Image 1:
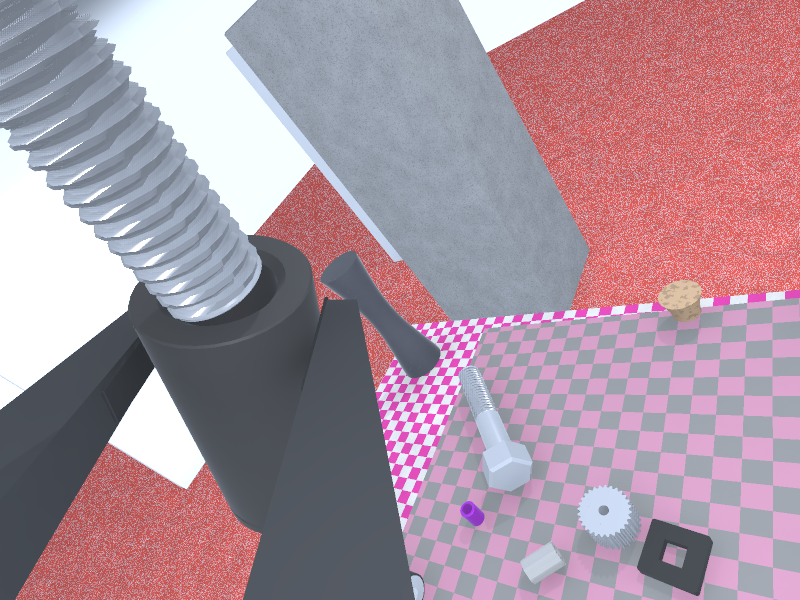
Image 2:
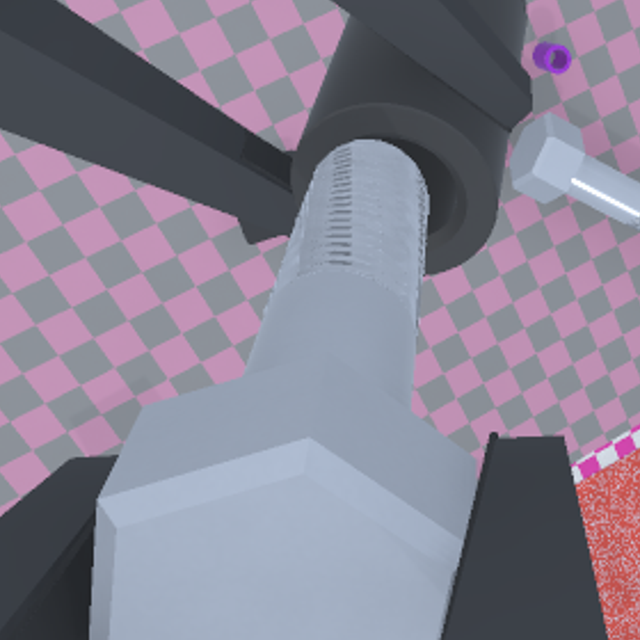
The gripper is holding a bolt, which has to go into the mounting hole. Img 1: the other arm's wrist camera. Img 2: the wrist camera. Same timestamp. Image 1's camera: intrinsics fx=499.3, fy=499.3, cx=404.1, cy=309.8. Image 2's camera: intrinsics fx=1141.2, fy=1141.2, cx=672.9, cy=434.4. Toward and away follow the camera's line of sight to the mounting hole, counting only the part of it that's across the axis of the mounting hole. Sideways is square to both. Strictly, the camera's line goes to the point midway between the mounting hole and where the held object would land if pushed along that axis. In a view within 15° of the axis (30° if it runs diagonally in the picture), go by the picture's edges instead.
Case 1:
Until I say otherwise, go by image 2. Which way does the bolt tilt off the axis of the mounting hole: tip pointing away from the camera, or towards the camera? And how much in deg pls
17° away

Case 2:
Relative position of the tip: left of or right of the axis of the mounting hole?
left

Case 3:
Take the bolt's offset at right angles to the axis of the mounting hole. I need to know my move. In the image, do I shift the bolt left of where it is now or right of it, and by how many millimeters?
Right of it, 4.0 mm

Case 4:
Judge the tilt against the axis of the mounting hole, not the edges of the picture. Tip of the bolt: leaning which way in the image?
Left

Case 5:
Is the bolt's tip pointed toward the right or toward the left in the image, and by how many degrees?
Toward the left, 2°

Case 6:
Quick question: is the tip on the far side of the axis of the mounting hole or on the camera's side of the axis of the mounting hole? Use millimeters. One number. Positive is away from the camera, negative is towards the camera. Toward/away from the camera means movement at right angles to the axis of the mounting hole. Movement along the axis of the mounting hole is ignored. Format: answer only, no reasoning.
-0.9
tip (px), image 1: (217, 285)
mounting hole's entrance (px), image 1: (222, 283)
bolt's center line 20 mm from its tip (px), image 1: (149, 202)
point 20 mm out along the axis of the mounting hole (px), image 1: (192, 194)
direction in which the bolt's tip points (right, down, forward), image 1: [0.29, 0.65, 0.70]
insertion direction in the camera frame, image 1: [0.02, 0.75, 0.67]
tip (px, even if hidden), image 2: (370, 194)
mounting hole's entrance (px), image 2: (395, 196)
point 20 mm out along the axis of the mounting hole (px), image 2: (376, 265)
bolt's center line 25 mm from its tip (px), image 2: (359, 246)
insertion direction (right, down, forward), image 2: [-0.02, -0.71, 0.70]
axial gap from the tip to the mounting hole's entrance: 2.7 mm
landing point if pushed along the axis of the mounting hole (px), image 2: (373, 185)
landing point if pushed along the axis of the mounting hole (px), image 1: (221, 295)

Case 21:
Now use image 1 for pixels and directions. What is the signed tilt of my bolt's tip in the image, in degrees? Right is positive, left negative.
17°
